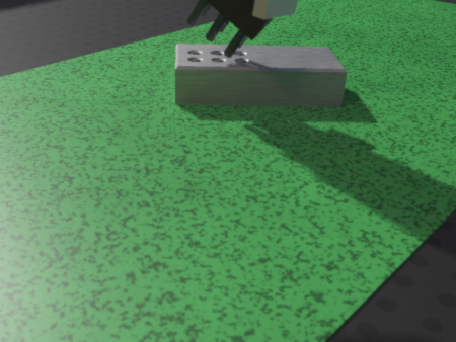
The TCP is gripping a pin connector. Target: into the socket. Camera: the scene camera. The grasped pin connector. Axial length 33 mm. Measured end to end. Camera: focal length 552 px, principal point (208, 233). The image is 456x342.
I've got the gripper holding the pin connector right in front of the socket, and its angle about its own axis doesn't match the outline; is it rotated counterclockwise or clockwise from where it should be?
It's rotated 25° clockwise from where it should be.
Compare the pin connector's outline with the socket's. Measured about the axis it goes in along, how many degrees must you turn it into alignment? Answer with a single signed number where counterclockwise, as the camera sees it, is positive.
+25 degrees
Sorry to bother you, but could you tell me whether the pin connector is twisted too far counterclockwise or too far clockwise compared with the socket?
Clockwise
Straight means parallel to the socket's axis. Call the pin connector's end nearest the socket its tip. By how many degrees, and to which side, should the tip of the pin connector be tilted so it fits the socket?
27° to the right
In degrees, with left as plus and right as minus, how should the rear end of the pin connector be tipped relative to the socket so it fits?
+27°
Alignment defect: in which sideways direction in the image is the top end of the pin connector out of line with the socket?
Right
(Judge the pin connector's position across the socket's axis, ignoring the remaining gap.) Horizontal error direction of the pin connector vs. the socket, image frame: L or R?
L
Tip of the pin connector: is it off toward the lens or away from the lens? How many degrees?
Away from the lens, 23°
